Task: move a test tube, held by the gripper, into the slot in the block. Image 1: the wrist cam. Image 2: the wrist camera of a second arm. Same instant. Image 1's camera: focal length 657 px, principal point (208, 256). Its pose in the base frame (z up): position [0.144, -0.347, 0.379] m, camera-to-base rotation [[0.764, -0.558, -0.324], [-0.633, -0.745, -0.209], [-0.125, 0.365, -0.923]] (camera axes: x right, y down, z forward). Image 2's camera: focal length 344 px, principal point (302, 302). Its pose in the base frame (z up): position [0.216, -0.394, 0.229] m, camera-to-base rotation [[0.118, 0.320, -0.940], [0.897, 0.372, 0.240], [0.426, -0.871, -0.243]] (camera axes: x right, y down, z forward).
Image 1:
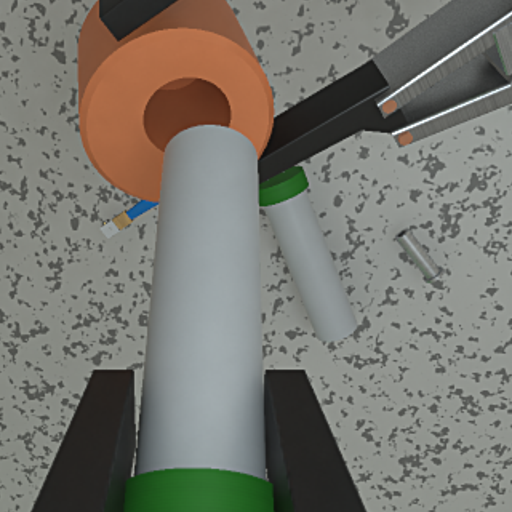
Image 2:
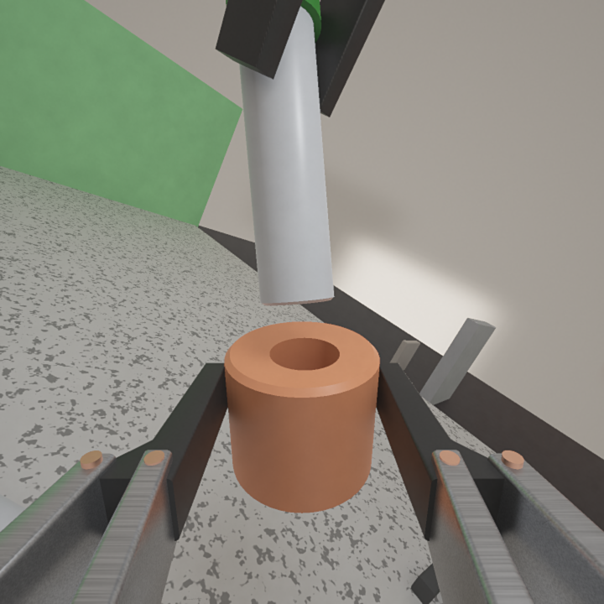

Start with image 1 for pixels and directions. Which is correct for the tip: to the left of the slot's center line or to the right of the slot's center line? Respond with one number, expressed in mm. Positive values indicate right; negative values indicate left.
3.3
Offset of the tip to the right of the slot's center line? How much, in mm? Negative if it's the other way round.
3.3
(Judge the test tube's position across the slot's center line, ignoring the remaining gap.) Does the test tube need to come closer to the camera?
Yes.
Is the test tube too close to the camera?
No.
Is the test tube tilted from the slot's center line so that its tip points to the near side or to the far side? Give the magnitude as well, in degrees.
Near side, 10°
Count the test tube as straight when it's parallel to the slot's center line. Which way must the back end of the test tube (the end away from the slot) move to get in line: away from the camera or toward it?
Toward it
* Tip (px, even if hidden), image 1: (210, 157)
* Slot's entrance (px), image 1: (187, 118)
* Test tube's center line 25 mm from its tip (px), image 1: (208, 226)
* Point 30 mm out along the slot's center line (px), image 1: (202, 173)
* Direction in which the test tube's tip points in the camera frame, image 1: [0.03, -0.80, 0.60]
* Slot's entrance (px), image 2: (304, 352)
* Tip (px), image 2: (297, 302)
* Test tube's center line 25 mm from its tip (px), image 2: (291, 231)
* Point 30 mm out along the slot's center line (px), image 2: (304, 277)
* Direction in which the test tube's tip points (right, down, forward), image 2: [0.08, 0.99, 0.06]
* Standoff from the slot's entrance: 21.4 mm
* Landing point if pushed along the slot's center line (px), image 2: (297, 355)
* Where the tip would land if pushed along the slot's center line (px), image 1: (199, 120)
